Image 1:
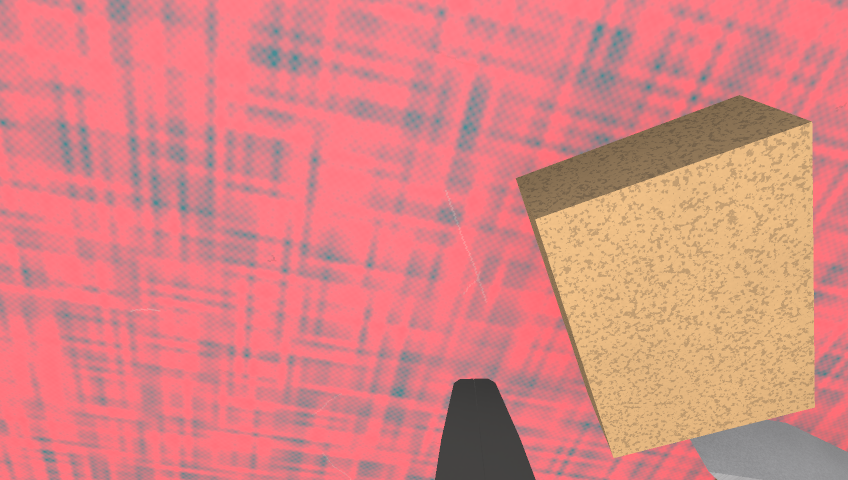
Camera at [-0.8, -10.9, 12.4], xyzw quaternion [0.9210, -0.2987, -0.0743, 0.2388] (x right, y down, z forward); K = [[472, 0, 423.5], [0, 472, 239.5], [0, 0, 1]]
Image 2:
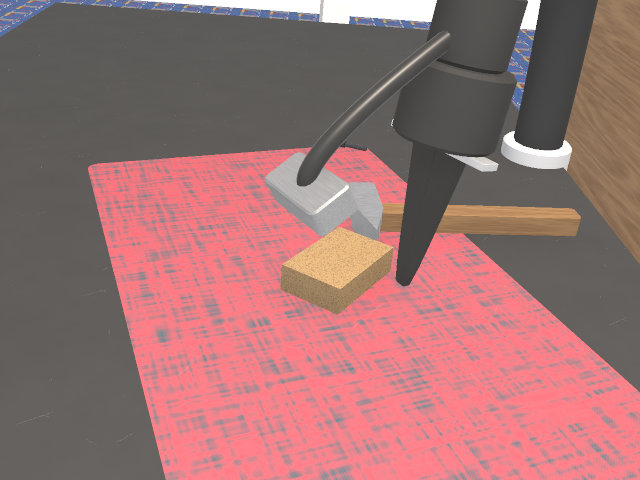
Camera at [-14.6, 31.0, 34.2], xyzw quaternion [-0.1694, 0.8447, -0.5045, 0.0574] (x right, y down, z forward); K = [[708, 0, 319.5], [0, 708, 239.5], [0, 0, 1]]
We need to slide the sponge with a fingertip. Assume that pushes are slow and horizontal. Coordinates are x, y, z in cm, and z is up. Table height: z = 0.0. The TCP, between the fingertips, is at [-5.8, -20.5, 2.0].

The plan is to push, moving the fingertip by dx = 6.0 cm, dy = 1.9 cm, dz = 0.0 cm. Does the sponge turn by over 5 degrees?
Yes.
